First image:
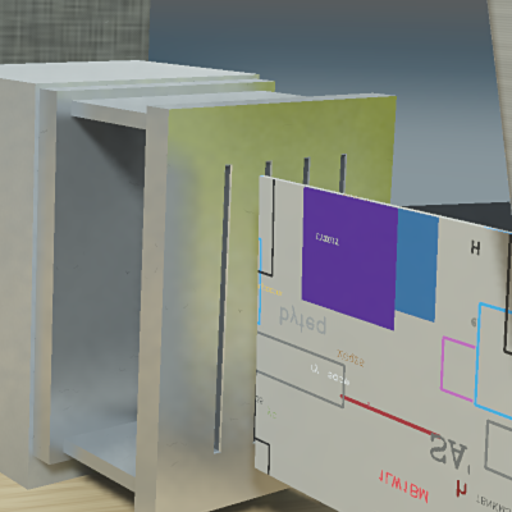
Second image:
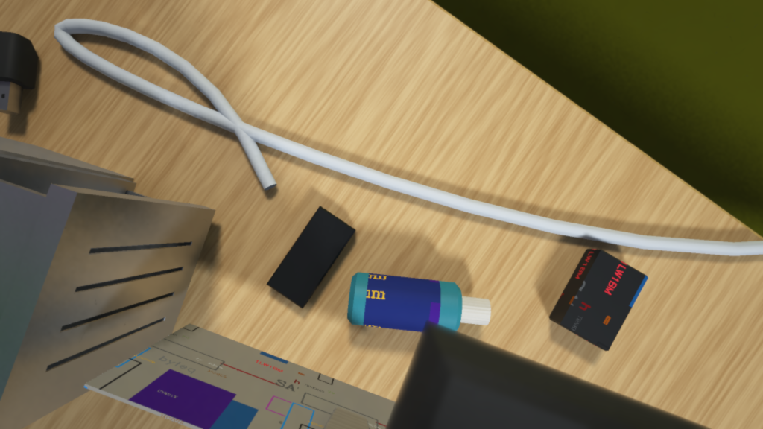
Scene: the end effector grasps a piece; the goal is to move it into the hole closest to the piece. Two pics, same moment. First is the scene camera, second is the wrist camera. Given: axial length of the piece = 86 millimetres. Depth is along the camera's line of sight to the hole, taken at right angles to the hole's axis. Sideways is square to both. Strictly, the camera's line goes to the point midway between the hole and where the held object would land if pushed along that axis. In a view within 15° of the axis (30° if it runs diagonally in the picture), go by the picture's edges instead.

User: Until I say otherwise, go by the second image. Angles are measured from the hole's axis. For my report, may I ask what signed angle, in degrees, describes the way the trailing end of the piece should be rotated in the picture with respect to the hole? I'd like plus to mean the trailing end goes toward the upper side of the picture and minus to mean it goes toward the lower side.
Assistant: +2°

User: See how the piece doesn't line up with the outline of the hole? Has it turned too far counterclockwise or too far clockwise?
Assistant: counterclockwise

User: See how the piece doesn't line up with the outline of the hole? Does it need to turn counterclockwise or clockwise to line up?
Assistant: clockwise

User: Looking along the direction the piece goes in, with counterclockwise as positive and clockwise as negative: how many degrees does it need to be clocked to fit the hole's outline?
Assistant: -2°
